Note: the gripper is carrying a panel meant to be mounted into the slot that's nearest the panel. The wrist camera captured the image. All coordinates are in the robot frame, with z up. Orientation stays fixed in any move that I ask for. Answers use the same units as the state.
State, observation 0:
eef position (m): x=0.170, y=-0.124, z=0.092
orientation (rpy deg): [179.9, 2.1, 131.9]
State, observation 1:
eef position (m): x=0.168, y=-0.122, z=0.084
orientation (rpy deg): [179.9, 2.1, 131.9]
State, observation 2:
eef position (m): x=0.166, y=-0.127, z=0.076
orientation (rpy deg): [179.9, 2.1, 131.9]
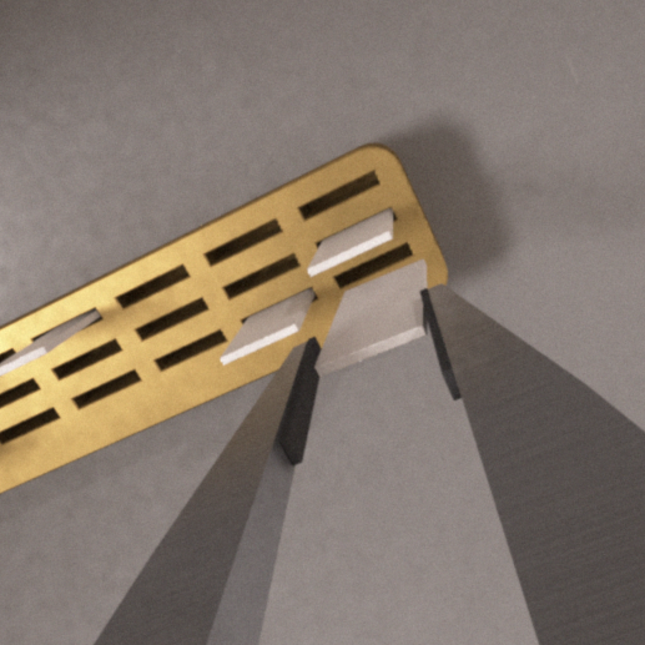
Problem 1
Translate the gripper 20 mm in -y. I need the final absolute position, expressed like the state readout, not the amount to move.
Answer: x=0.166, y=-0.147, z=0.076

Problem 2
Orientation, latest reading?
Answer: [179.9, 2.1, 131.9]
